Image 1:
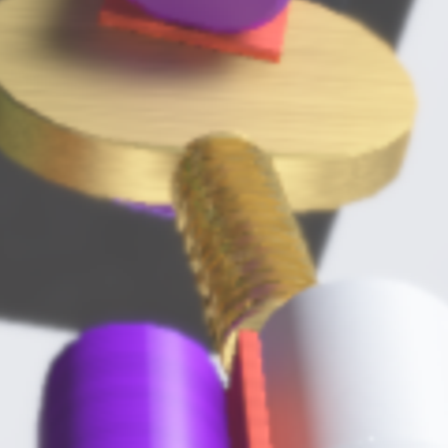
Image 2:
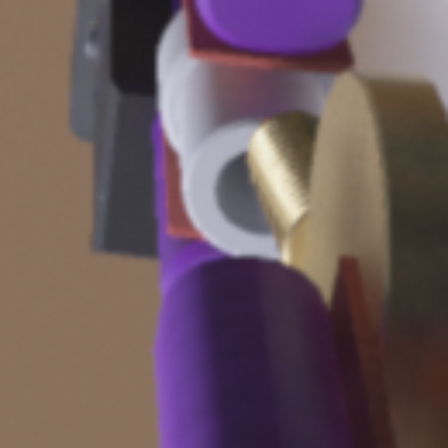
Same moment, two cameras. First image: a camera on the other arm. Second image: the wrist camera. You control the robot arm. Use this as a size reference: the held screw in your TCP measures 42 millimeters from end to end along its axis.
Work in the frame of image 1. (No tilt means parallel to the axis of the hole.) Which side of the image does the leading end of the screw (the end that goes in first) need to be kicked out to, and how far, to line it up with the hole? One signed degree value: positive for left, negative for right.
8°
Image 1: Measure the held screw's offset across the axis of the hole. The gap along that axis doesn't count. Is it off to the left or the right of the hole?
left
